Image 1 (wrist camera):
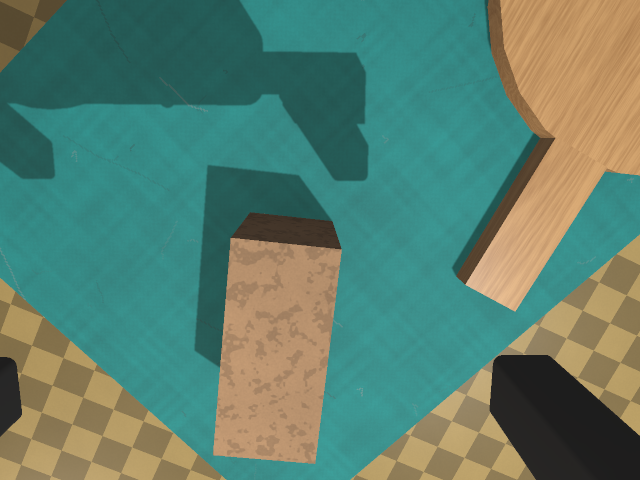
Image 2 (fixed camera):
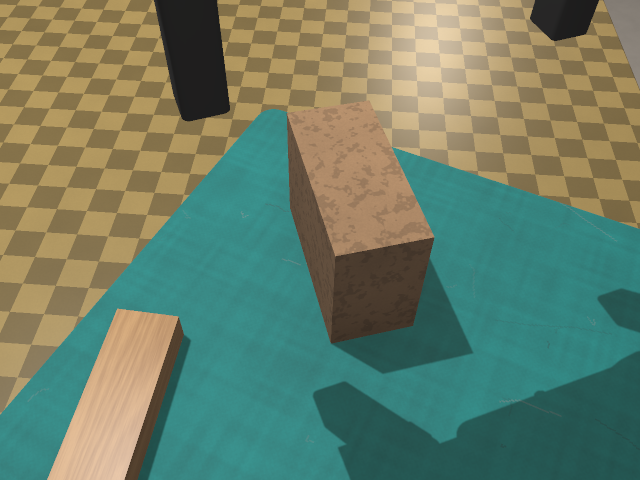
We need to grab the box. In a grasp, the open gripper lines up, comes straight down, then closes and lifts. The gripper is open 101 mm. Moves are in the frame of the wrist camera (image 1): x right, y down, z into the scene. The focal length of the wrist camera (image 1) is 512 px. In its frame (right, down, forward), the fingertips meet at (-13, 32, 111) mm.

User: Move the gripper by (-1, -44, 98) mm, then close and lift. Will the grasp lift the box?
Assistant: No

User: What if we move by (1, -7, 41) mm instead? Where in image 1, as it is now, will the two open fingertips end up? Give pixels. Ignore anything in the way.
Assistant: (105, 322) and (448, 321)

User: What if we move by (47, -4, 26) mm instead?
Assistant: (257, 342) and (633, 341)
